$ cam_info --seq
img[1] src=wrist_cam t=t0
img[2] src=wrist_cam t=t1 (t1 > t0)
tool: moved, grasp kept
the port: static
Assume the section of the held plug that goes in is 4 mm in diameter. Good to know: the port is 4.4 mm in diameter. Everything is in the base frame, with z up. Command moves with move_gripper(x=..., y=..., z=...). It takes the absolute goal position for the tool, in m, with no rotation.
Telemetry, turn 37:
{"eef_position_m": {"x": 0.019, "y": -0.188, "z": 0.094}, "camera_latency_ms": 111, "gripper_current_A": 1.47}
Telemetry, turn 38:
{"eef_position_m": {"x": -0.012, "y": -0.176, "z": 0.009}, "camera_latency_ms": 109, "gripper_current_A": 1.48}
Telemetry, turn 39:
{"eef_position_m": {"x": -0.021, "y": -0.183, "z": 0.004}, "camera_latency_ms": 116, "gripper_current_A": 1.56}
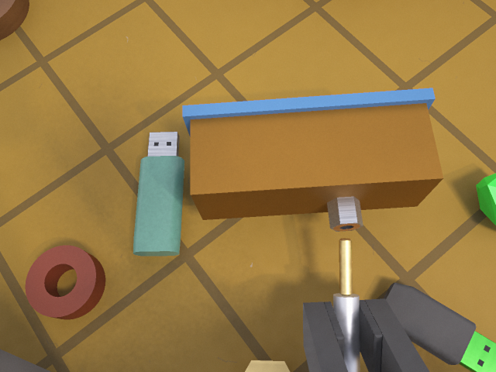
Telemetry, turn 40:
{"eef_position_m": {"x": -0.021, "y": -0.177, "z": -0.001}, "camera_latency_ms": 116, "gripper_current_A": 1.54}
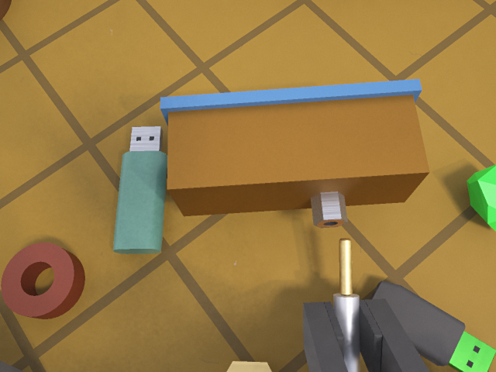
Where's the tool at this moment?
{"x": -0.021, "y": -0.177, "z": -0.001}
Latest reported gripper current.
1.54 A
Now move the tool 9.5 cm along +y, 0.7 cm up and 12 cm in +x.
move_gripper(x=0.099, y=-0.082, z=0.006)
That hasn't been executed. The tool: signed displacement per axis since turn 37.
{"x": -0.040, "y": 0.011, "z": -0.095}
